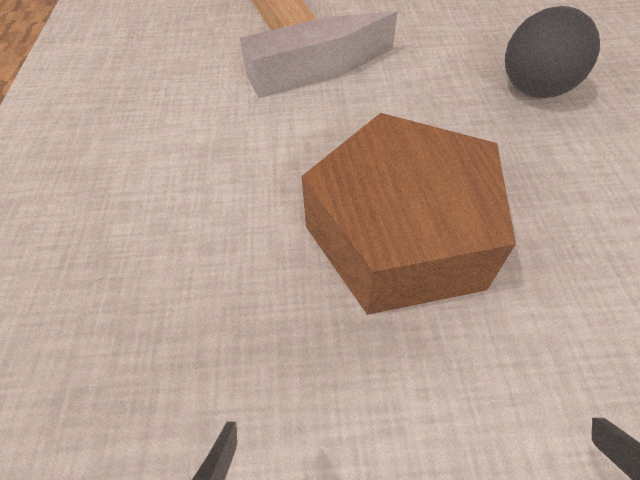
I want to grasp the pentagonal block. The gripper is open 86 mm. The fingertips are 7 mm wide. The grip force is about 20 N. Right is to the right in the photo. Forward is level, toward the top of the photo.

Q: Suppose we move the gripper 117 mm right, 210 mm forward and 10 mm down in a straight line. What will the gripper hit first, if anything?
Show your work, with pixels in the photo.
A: Path of the gripper's tip: (412, 430) to (578, 15)
Height above the table: 45 mm to 35 mm
Nothing is in the way.
Answer: Nothing
